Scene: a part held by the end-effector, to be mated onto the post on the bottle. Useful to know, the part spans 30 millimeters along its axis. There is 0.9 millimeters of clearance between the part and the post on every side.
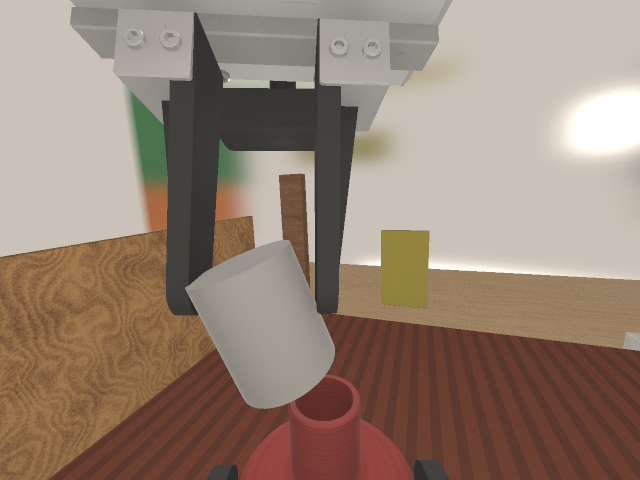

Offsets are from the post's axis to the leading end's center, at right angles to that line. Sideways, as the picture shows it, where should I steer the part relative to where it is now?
Further right
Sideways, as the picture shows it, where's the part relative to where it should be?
Too far left
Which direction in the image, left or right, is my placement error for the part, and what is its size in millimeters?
Left, 8.8 mm
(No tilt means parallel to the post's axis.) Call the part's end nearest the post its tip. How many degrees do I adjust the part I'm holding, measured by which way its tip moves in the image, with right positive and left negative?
-20°
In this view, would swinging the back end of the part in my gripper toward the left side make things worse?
Yes
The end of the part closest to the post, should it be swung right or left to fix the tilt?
It should be swung left.
